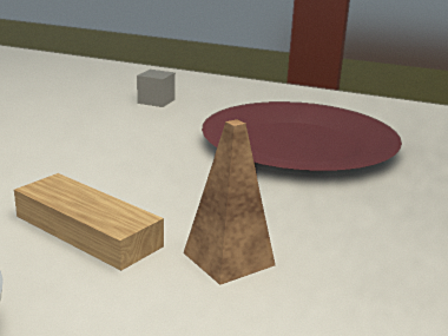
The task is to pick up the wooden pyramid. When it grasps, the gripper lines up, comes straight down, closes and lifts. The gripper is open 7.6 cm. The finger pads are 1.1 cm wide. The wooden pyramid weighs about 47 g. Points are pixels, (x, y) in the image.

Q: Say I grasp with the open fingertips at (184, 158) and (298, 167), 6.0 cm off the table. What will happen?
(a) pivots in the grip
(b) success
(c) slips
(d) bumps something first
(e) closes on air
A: e
